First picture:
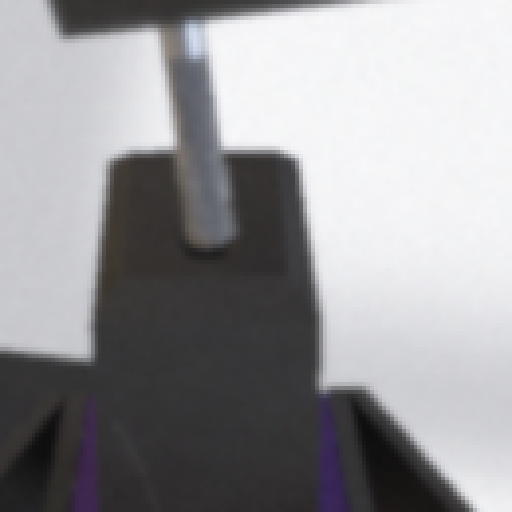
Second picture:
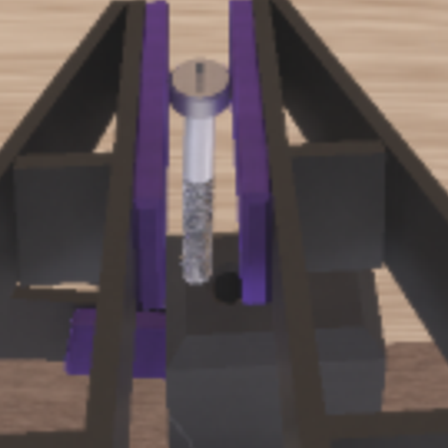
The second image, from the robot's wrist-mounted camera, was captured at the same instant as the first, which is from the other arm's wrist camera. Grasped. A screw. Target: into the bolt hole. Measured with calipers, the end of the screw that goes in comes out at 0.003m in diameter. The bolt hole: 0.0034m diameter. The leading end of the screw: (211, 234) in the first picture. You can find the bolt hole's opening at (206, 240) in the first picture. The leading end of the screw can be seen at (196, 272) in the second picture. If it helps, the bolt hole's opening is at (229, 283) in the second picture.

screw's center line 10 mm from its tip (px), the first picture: (190, 90)
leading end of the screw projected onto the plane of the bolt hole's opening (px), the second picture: (197, 288)
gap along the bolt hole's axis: 2.4 mm
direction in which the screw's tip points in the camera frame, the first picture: [0.12, 0.93, 0.35]

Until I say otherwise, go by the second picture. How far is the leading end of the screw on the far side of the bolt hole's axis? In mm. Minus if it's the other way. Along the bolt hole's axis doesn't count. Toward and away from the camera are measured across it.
-0.3

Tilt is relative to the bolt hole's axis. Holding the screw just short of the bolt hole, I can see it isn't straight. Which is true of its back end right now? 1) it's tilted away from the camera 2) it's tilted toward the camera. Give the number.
1

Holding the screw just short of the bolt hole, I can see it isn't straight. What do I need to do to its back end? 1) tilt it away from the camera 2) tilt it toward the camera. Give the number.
2

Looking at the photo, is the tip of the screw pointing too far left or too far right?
It's pointing too far left.
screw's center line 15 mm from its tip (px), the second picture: (199, 151)
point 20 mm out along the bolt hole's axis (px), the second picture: (229, 142)
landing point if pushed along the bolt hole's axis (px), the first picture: (211, 266)

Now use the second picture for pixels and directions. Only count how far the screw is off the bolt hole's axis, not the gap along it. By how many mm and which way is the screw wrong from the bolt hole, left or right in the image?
3.2 mm left
